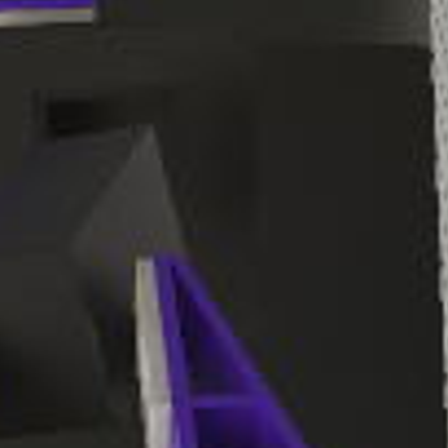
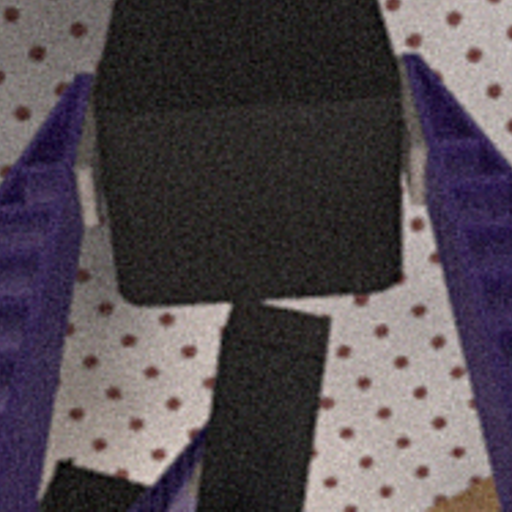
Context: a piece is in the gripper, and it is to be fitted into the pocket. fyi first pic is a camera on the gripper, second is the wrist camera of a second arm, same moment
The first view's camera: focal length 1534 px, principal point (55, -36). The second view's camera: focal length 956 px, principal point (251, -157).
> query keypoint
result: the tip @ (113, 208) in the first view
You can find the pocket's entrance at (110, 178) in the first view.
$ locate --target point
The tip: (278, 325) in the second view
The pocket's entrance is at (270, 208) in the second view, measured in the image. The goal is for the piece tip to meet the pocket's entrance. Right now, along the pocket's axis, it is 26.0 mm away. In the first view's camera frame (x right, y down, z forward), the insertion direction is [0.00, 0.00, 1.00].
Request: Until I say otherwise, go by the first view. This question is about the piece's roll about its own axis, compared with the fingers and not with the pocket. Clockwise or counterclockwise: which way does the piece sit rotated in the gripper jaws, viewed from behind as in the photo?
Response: Counterclockwise

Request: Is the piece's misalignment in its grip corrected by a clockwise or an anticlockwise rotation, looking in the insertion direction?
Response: Clockwise

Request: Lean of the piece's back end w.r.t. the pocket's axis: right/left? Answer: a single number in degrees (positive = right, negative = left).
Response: -16

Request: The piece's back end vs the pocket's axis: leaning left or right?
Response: left

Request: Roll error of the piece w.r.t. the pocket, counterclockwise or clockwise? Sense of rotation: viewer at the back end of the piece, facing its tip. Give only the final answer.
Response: counterclockwise

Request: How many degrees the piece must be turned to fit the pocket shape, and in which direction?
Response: 10° clockwise

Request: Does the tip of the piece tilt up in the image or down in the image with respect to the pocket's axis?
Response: up

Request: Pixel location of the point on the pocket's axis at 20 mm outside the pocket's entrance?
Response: (115, 200)

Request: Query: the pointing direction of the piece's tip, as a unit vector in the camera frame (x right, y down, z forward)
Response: [0.27, -0.22, 0.94]

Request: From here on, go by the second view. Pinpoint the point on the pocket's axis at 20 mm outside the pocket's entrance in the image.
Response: (276, 297)

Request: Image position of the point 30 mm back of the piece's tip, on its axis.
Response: (255, 481)

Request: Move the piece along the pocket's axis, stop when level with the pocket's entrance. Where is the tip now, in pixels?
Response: (270, 210)

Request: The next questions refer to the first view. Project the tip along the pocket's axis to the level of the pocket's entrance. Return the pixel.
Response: (106, 178)

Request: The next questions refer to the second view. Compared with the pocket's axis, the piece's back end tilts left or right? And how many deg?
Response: left, 12°

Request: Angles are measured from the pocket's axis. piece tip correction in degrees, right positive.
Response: -12
